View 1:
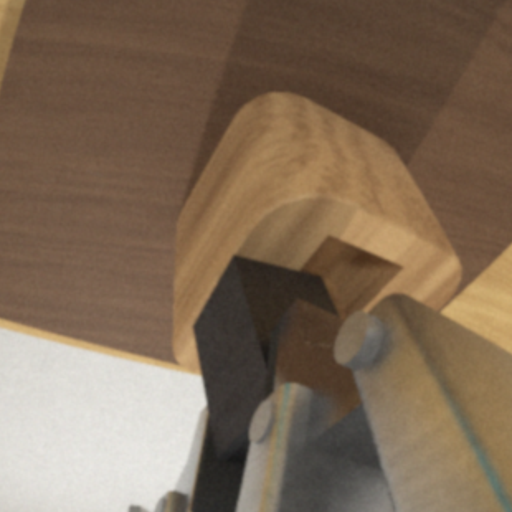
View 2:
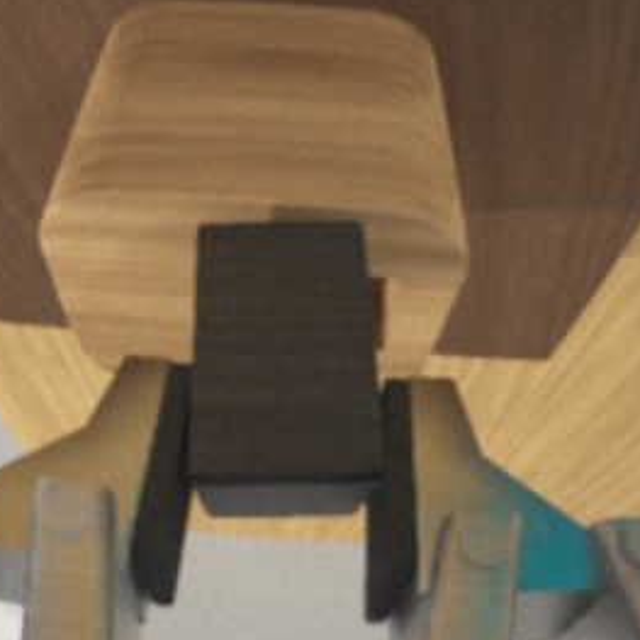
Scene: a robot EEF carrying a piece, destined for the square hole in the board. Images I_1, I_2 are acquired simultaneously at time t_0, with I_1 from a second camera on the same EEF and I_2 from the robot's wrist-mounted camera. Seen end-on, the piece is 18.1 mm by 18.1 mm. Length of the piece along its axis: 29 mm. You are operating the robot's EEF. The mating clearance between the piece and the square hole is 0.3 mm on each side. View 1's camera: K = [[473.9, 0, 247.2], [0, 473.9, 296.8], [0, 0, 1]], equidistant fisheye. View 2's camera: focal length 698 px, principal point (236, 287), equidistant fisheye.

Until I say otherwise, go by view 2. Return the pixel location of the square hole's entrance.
(329, 313)

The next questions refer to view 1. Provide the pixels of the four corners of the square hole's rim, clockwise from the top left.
(328, 234), (404, 267), (347, 324), (273, 301)

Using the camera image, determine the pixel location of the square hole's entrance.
(339, 284)

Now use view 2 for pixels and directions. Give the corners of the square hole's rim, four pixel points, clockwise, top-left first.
(265, 268), (408, 279), (384, 351), (261, 342)

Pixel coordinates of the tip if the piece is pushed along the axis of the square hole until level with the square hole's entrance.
(279, 244)

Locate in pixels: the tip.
(278, 260)

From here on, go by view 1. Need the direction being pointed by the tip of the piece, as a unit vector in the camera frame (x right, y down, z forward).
[-0.21, -0.70, 0.68]

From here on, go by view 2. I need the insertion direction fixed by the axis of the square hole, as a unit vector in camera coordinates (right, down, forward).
[0.09, -0.82, 0.57]

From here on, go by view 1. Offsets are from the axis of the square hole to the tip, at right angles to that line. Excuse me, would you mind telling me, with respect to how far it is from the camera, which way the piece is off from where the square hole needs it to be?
Too near the camera

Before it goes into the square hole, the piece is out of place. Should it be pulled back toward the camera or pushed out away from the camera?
Pushed out

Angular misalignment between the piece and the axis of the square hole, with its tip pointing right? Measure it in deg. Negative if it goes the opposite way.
-7

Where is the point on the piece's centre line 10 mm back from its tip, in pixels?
(268, 339)

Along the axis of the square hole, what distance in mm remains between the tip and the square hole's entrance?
2 mm

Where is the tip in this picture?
(255, 298)

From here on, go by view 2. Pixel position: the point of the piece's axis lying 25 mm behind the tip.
(284, 464)

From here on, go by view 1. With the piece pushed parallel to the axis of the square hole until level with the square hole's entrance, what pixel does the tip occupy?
(254, 288)

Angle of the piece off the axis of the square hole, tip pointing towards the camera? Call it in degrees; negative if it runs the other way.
0

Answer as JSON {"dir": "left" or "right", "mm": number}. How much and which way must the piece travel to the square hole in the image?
{"dir": "right", "mm": 16}

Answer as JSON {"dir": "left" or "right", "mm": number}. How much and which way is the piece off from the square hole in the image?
{"dir": "left", "mm": 16}

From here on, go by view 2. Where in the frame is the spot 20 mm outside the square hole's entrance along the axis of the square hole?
(326, 447)

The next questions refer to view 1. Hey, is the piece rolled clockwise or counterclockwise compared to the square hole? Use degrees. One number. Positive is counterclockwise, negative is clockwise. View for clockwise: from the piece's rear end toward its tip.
2

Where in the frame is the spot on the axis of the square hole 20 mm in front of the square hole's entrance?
(363, 370)

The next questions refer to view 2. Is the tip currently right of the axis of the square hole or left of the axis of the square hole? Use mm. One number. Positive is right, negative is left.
-7

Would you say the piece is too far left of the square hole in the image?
Yes
